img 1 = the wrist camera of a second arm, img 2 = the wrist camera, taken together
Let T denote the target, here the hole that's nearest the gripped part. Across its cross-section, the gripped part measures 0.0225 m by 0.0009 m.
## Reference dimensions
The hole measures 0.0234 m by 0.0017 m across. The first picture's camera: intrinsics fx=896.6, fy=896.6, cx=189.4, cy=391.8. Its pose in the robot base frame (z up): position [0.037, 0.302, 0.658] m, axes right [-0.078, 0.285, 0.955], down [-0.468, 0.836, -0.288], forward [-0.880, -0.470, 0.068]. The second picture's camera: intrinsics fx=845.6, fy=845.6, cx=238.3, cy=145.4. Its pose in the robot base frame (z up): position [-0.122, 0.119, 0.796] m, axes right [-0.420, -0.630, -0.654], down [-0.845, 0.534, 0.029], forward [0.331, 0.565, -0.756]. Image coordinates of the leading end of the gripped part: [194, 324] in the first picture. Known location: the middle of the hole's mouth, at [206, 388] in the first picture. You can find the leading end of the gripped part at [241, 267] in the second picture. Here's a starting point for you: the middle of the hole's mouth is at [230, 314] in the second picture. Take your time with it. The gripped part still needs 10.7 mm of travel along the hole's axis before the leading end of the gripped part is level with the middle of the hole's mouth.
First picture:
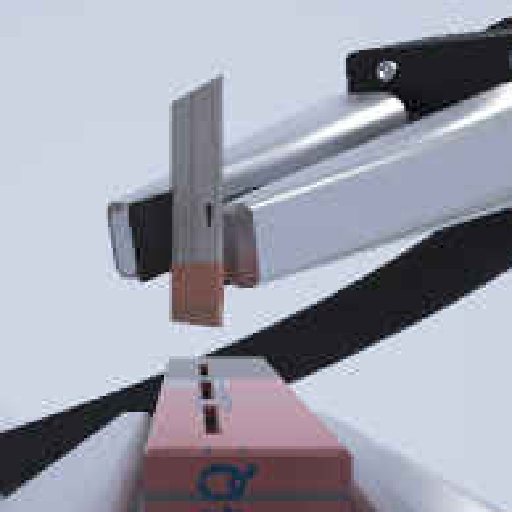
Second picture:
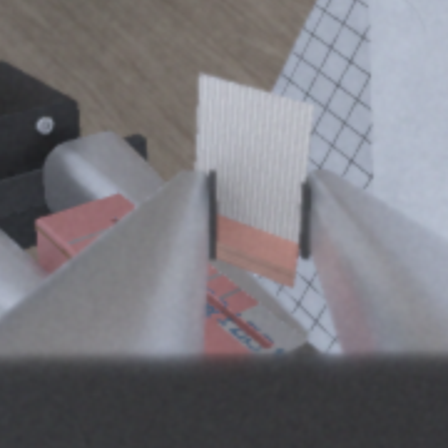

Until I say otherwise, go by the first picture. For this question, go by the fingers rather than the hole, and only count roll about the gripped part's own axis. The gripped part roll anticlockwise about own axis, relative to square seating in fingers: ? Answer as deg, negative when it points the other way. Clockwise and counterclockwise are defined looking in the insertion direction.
-31
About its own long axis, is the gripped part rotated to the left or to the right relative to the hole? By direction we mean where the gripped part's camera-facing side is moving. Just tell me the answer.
right
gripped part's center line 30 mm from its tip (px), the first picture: [195, 137]
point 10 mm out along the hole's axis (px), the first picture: [206, 328]
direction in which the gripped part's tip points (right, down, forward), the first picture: [0.00, 0.99, 0.13]
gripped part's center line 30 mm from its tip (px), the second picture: [252, 127]
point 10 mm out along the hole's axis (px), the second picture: [233, 273]
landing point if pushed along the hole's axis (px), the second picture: [238, 311]
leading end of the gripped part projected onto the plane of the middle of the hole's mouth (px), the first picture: [194, 388]
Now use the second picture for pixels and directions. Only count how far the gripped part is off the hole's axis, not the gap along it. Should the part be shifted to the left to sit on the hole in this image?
Yes
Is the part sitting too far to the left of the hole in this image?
No
